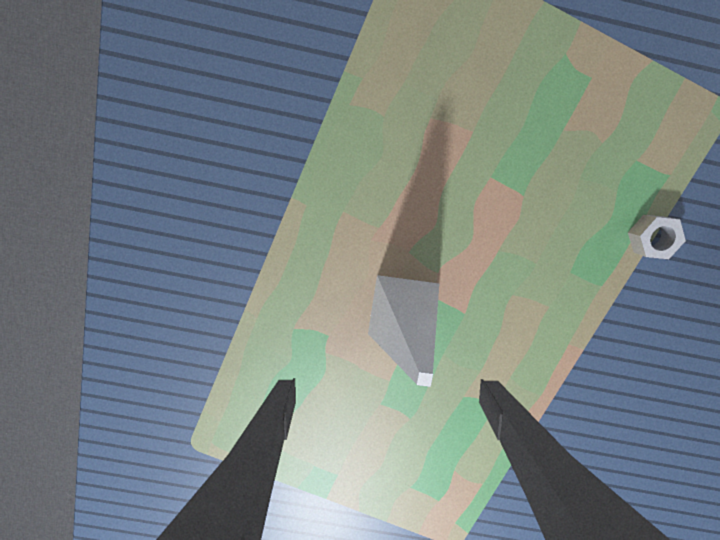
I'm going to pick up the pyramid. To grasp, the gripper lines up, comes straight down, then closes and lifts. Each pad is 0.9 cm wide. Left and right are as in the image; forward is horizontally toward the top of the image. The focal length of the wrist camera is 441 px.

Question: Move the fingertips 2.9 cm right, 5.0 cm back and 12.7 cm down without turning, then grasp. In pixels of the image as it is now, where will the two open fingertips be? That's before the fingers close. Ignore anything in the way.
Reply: (369, 359) and (465, 359)

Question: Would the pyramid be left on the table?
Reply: No.
